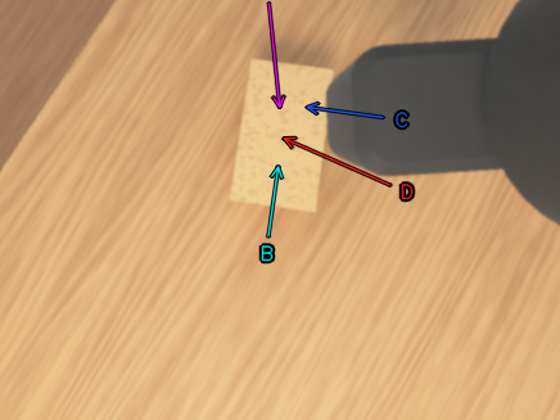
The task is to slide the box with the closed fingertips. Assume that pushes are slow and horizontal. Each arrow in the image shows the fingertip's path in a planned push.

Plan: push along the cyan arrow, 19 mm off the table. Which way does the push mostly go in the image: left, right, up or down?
up

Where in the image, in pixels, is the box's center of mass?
[282, 136]

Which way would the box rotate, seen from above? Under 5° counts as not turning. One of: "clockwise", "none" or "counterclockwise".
none
